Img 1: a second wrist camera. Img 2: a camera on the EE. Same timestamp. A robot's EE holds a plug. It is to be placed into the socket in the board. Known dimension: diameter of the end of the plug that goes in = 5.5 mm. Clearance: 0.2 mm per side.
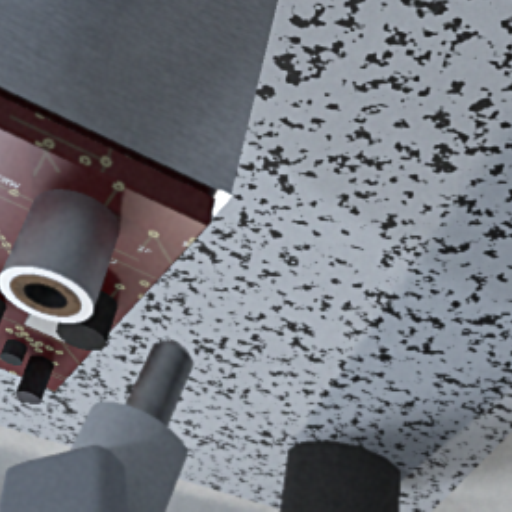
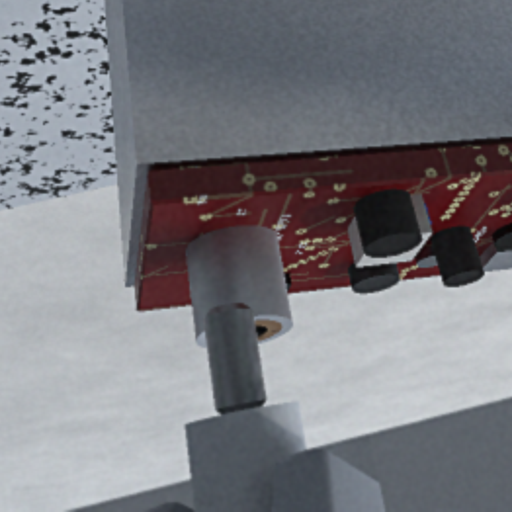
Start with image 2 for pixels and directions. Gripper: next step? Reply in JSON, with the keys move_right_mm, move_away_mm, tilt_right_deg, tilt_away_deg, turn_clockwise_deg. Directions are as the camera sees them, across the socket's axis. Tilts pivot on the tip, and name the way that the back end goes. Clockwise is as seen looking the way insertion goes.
{"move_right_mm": 1.6, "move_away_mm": 17.4, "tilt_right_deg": 0, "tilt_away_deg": -9, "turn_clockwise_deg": 0}
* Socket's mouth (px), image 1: (45, 295)
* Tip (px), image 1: (175, 350)
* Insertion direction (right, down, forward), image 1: [0.24, -0.68, 0.69]
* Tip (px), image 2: (227, 306)
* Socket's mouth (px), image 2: (244, 333)
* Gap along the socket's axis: 2.0 mm
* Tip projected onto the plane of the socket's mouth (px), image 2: (224, 289)
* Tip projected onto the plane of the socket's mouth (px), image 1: (179, 335)
